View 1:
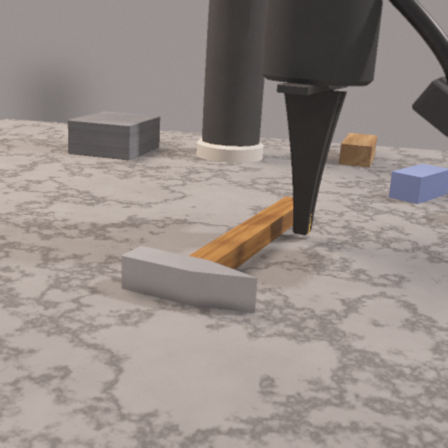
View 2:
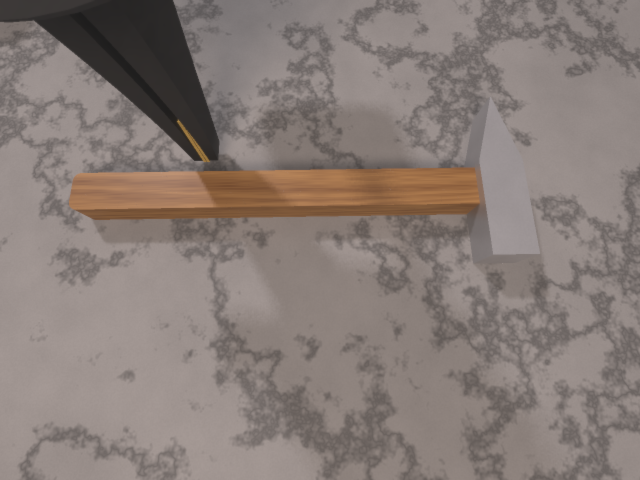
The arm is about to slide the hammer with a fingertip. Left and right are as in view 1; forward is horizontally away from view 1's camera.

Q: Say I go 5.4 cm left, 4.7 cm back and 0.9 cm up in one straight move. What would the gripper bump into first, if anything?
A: The hammer
